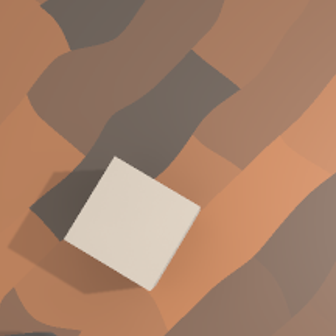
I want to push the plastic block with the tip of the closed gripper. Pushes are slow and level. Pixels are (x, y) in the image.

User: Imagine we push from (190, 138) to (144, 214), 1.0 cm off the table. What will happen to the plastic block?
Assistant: It slides along with almost no turn.
